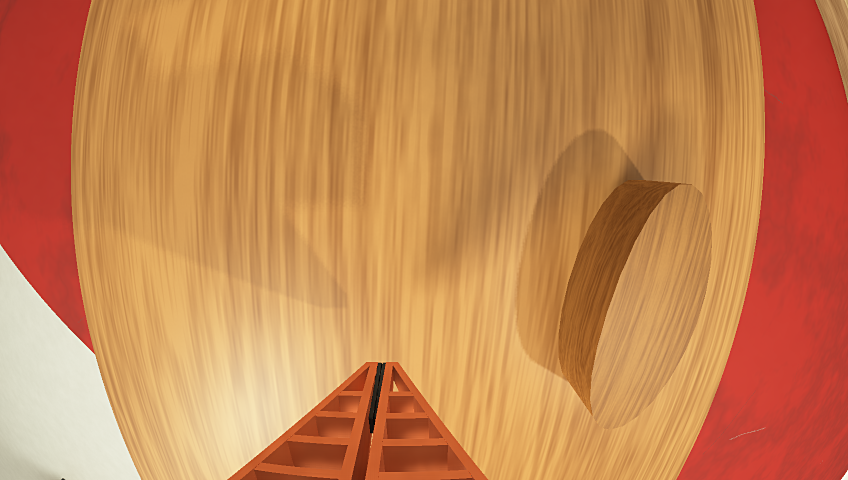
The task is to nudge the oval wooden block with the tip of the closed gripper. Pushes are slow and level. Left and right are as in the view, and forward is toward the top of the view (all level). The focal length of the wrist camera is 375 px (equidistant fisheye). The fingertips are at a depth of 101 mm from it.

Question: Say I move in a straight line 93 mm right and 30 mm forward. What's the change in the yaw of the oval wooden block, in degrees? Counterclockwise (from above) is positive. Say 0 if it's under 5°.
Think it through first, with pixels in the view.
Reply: The push goes from (382, 369) to (683, 260).
In the view, it goes mostly right.
The center of mass is at (632, 302). Projected to the push's height, it's at (649, 313).
The push's line passes above the center of mass.
Pushing right, above the center of mass, turns it clockwise.
Answer: -39

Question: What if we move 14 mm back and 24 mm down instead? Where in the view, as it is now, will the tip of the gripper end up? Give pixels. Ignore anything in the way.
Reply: (389, 368)
